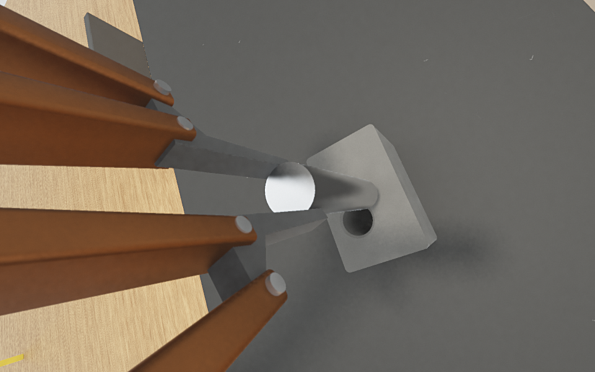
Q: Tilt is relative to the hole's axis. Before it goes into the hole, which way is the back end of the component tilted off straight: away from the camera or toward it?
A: The back end is tilted 3° toward the camera.
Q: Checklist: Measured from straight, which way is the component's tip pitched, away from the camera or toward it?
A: The tip is pitched 3° away from the camera.
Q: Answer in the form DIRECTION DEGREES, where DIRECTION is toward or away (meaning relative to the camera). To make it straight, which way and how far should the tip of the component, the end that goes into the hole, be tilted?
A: toward 3
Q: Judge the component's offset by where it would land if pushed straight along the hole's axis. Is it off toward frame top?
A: Yes
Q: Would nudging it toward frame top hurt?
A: Yes
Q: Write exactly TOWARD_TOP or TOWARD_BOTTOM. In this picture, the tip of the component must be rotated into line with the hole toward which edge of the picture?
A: TOWARD_BOTTOM
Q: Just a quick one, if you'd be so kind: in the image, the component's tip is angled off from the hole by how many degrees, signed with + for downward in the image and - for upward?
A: -3°
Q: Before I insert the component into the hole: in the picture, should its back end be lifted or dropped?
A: Lifted
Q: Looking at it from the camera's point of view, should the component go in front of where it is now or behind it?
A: behind
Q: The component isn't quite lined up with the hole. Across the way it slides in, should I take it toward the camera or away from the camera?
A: away
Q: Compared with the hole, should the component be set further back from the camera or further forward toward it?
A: Further back
